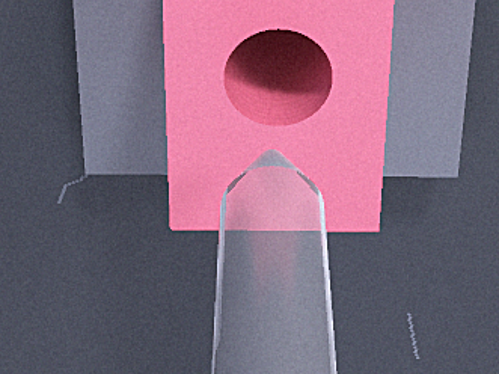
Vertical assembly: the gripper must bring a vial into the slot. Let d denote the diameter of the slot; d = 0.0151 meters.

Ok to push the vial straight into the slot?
No. Shift the vial 1 mm right and 7 mm toward the camera. Then slide it straight in.
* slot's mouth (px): (278, 78)
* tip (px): (271, 159)
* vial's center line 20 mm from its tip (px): (272, 249)
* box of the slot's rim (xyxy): [224, 29, 332, 125]
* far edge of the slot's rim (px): (278, 126)
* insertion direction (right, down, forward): [0.03, -0.49, 0.87]
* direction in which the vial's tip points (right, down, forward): [0.03, -0.51, 0.86]
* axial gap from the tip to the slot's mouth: 10 mm
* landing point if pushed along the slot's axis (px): (271, 121)
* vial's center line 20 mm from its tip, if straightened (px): (272, 245)
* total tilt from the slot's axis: 2°
